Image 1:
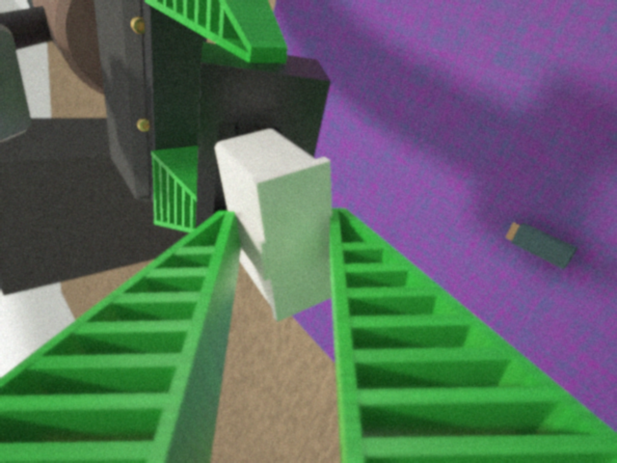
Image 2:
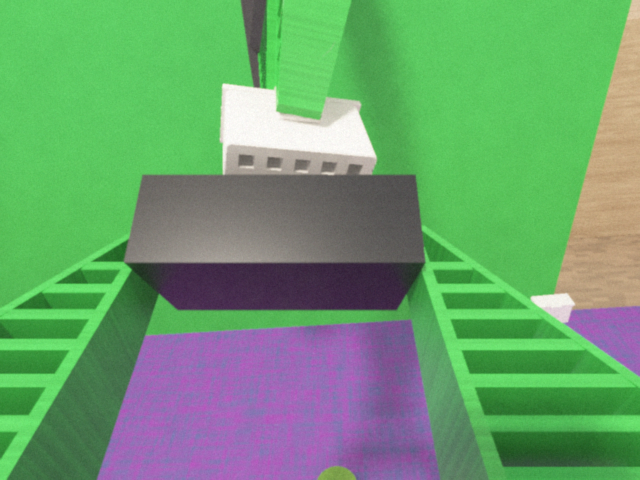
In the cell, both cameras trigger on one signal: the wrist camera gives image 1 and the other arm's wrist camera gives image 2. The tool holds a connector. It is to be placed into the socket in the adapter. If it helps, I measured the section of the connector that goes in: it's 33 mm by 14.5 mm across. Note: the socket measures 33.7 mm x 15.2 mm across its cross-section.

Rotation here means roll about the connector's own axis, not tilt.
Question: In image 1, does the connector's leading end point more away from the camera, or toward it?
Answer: Away
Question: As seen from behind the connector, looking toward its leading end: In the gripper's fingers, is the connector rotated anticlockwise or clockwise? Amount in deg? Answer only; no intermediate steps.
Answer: Anticlockwise, 2°
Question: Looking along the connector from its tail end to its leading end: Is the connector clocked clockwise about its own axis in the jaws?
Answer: No
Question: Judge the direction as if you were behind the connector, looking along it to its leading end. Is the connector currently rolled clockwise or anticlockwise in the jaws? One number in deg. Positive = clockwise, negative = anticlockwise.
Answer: -2
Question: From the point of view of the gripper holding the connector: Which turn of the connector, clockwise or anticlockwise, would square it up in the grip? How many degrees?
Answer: Clockwise, 2°
